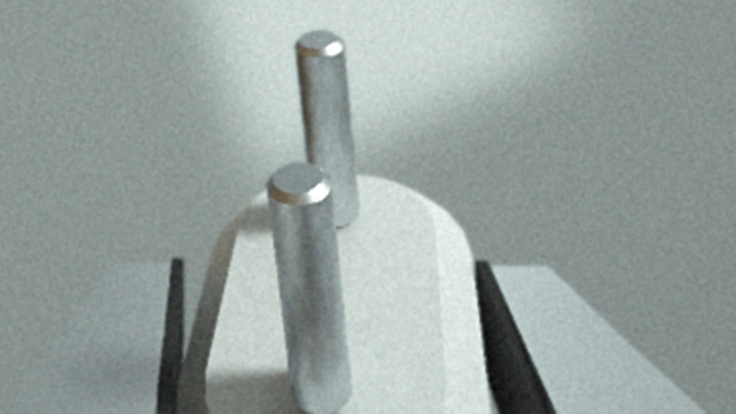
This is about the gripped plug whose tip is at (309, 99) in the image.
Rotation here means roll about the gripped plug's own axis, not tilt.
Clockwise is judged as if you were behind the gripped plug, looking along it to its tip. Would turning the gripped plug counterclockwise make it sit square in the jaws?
No
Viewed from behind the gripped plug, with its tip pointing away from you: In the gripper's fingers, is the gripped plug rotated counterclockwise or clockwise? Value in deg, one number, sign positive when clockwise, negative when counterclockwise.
-9
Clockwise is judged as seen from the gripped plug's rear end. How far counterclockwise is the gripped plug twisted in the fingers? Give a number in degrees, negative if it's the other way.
+9
